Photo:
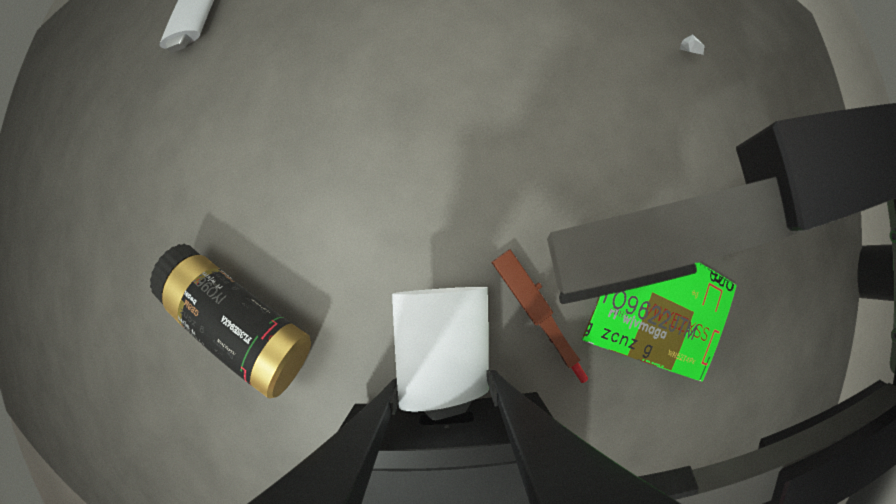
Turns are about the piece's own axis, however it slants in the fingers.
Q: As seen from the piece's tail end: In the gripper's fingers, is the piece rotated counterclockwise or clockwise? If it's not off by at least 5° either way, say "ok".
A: Counterclockwise

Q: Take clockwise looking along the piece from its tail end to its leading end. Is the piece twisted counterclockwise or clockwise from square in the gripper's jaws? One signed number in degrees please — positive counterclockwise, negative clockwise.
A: 30
